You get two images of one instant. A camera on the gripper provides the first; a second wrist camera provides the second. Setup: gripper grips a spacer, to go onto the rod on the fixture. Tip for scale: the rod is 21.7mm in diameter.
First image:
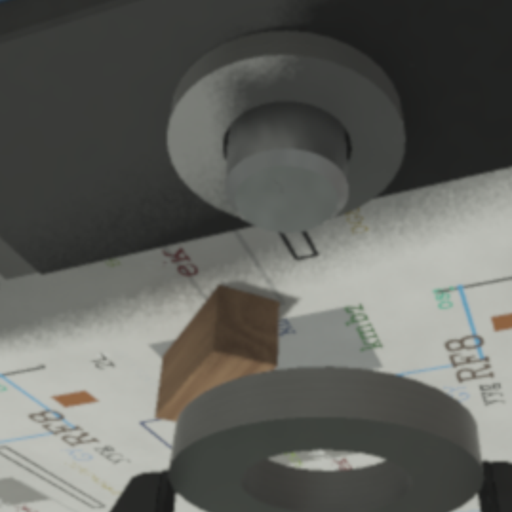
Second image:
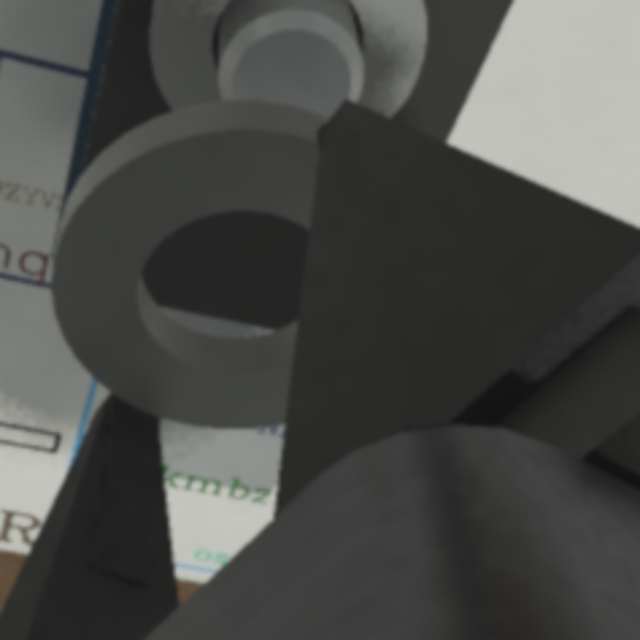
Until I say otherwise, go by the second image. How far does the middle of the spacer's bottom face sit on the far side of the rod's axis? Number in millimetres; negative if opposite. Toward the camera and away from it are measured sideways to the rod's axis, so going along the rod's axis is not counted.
1.1

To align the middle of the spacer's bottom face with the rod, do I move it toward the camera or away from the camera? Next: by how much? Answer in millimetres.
toward, 1.1 mm

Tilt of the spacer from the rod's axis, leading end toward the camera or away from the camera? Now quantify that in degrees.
away, 1°
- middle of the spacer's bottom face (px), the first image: (326, 438)
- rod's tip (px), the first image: (286, 201)
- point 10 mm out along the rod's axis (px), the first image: (286, 246)
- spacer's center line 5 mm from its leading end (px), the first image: (326, 472)
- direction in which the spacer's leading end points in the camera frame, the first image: [0.01, -0.77, 0.64]
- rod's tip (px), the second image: (291, 85)
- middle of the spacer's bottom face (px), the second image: (238, 262)
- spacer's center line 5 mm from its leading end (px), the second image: (239, 287)
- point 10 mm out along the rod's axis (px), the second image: (294, 119)
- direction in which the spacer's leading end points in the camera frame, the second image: [-0.03, -0.65, 0.76]
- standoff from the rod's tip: 40.7 mm
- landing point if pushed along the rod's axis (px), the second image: (235, 95)
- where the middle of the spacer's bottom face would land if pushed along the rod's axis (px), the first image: (321, 222)
